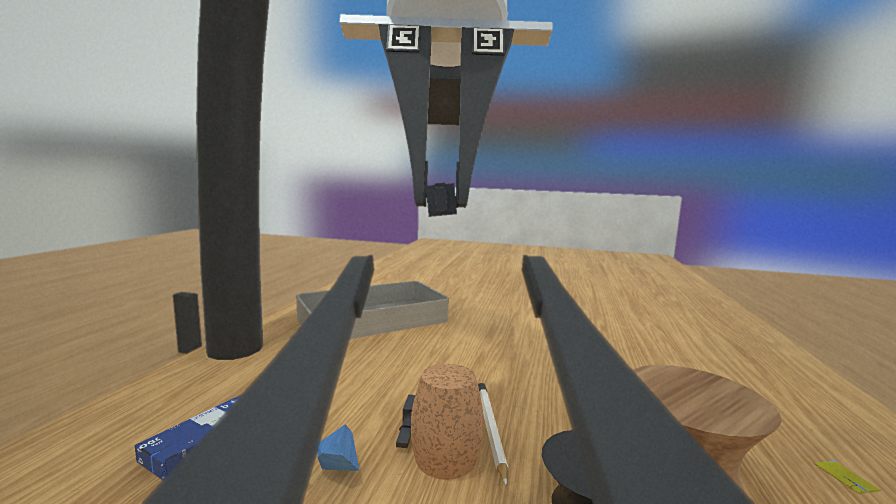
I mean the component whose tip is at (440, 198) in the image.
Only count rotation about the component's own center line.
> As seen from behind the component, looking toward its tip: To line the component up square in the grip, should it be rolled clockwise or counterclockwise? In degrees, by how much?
counterclockwise, 7°
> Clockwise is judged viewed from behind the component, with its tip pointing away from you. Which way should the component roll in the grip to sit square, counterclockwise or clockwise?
counterclockwise
